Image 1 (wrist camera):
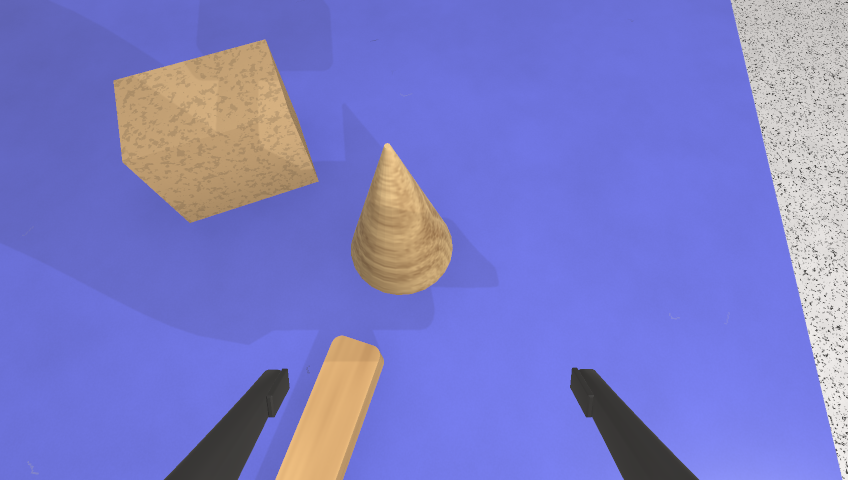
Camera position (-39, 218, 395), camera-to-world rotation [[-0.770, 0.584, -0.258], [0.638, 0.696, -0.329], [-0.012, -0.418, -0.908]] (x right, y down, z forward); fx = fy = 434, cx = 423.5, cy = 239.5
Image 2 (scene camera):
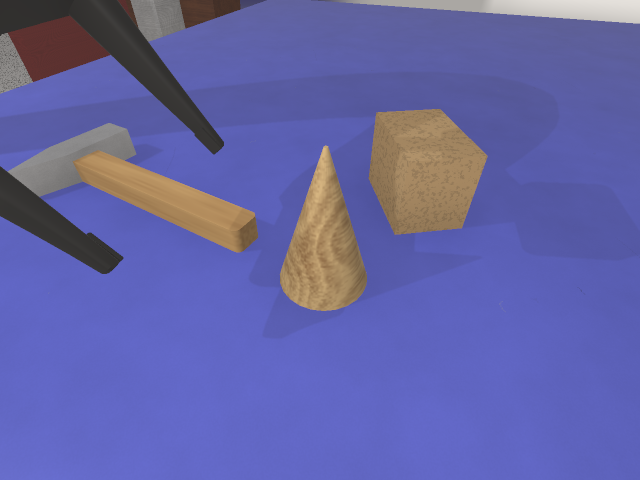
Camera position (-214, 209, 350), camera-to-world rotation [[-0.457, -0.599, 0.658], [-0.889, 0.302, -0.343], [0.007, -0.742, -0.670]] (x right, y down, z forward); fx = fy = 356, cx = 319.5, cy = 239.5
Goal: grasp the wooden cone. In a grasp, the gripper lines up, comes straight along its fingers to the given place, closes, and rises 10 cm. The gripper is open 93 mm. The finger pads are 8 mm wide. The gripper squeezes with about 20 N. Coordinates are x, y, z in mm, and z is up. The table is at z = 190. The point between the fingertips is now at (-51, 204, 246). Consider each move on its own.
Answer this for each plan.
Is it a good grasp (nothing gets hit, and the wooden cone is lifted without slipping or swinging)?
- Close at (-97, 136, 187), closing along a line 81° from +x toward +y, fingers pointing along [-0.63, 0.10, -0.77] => No
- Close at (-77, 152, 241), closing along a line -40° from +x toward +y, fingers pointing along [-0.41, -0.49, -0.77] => No
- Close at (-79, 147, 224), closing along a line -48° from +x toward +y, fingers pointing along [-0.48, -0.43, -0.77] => No
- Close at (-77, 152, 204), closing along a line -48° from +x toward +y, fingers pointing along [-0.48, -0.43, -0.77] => No
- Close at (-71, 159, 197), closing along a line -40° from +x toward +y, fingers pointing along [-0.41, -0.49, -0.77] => No
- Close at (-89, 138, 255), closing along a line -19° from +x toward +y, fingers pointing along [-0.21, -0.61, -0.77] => Yes
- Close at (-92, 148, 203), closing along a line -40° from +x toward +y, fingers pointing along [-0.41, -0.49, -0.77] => Yes
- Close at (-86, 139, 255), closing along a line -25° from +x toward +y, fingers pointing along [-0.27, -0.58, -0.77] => Yes
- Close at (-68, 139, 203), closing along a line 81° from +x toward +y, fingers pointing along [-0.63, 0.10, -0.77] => No
